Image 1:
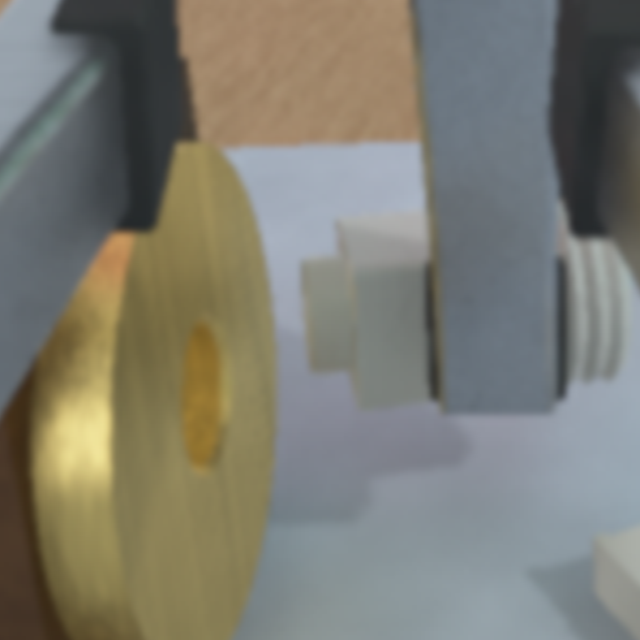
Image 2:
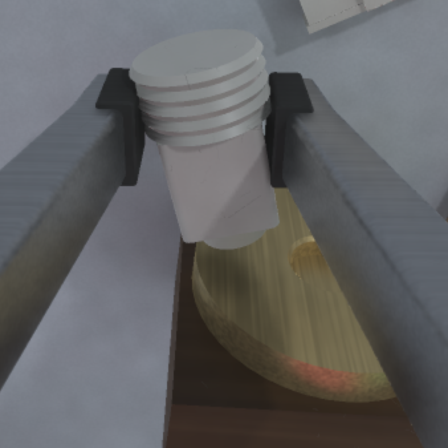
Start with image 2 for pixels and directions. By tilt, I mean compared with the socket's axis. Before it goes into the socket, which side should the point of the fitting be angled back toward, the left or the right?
It should be angled back toward the left.
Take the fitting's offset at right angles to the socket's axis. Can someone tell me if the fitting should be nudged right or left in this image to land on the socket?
It should be nudged right.
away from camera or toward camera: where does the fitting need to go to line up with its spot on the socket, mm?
away from camera, 4.9 mm
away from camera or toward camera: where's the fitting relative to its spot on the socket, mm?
toward camera, 4.9 mm
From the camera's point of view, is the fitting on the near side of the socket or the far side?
The near side.
